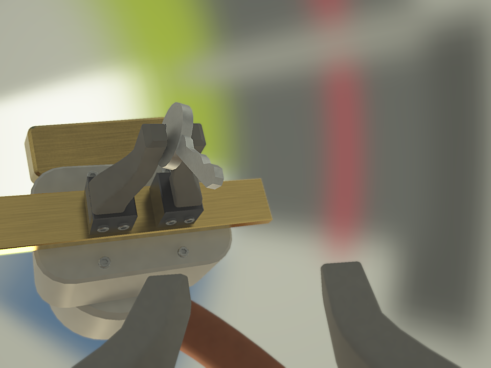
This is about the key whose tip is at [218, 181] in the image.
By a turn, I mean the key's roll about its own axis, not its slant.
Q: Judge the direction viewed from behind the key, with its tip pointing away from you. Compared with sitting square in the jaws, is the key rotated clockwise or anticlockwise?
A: anticlockwise

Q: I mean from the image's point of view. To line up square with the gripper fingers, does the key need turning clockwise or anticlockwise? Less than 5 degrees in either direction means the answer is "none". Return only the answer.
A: anticlockwise

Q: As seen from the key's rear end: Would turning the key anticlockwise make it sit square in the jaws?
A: no
